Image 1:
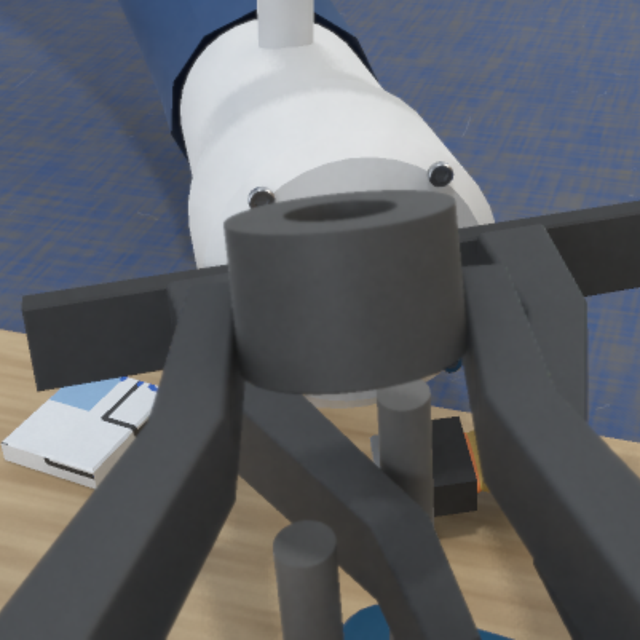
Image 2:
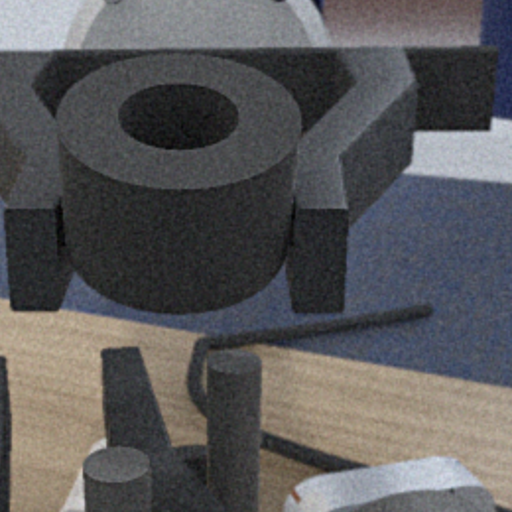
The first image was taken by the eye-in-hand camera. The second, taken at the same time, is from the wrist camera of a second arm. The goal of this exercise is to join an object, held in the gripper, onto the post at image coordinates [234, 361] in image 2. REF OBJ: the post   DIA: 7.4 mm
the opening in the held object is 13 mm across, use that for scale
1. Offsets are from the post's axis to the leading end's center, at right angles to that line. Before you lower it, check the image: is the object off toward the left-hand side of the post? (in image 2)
Yes
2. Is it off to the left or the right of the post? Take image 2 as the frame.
left
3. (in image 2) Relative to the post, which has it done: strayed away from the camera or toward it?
toward
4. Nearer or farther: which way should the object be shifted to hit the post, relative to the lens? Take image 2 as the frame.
Farther
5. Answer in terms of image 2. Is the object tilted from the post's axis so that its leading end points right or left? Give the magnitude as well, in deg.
Left, 2 deg
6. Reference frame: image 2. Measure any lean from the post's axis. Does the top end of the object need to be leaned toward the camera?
No
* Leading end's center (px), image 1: (355, 357)
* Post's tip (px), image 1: (304, 543)
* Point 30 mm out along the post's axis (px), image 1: (284, 335)
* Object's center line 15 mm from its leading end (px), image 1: (342, 230)
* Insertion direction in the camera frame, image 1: [0.01, 0.88, 0.48]
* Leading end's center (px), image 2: (176, 239)
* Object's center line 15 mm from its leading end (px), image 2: (178, 133)
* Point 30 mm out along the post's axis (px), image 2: (236, 140)
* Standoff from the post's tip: 20.0 mm
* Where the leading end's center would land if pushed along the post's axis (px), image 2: (178, 389)
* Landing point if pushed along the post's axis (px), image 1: (363, 487)
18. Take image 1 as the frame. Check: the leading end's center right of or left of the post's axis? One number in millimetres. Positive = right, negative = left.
7.5
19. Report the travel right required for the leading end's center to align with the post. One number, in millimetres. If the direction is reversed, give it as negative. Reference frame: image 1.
-7.5
